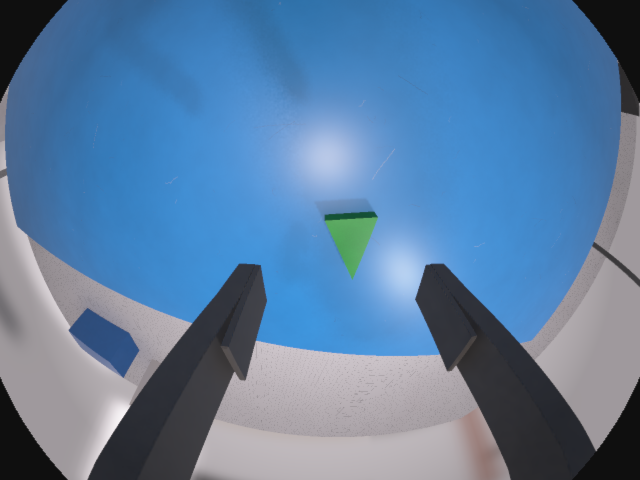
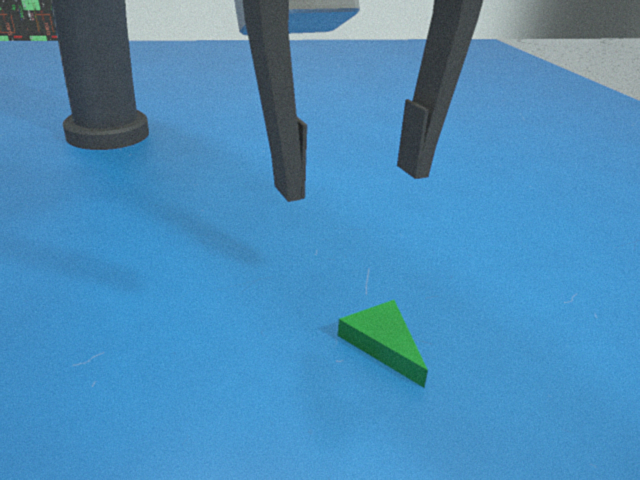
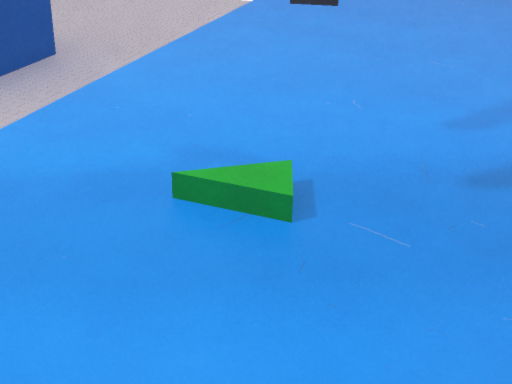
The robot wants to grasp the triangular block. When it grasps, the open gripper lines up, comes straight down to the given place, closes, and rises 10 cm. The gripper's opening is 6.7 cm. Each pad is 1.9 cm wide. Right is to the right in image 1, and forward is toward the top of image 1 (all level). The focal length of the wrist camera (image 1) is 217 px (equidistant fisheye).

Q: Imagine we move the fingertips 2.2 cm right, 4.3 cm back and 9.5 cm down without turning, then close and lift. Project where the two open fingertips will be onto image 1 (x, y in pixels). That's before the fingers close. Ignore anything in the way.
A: (319, 255) and (392, 255)

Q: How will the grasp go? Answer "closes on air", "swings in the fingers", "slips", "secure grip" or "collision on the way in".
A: secure grip

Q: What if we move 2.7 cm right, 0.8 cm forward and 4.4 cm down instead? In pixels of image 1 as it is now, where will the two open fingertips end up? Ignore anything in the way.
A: (326, 224) and (433, 226)

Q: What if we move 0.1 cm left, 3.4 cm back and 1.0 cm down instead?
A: (275, 320) and (396, 319)

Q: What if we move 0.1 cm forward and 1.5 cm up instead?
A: (255, 306) and (433, 303)

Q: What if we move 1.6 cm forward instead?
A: (258, 249) and (428, 250)
